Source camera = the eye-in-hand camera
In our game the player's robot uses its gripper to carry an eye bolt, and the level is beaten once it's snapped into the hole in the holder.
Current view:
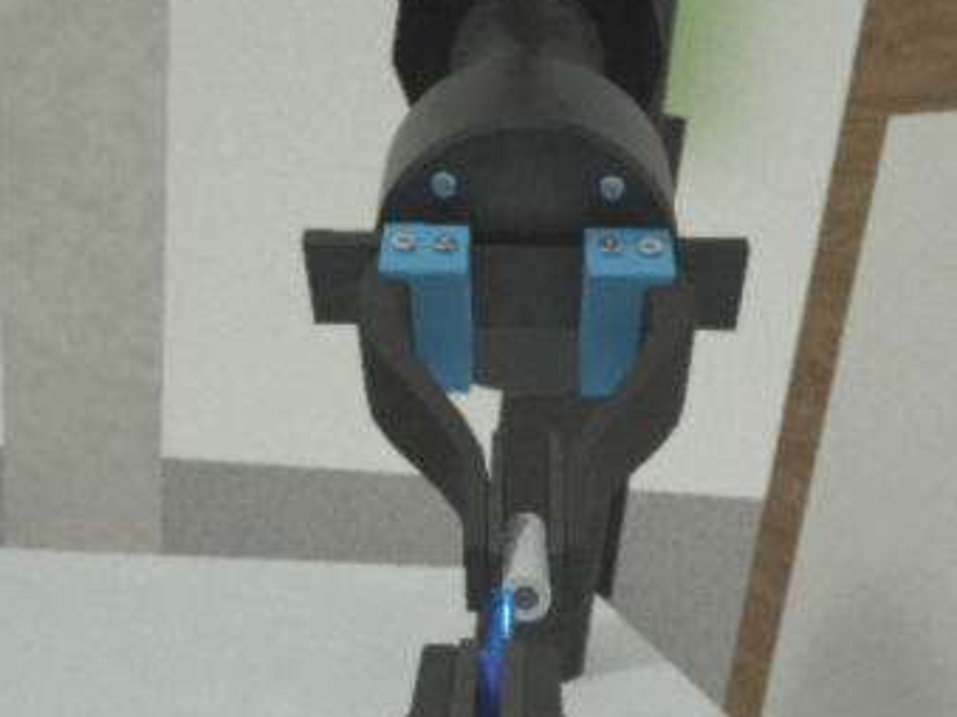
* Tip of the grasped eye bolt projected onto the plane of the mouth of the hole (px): (504, 557)

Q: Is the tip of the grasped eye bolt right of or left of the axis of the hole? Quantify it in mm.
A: 3.6 mm left

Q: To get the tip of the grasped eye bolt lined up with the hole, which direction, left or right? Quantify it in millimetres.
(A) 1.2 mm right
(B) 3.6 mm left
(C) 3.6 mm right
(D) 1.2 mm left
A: C
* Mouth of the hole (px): (526, 598)

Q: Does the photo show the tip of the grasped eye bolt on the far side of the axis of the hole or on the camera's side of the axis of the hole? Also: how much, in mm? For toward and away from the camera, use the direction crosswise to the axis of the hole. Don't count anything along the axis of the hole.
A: 6.9 mm to the camera's side

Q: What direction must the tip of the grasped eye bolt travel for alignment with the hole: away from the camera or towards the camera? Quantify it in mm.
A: 6.9 mm away
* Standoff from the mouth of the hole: 18.6 mm
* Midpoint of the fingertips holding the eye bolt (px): (491, 702)
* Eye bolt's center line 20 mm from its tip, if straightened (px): (499, 658)
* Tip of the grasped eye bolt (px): (502, 600)
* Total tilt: 1 degree
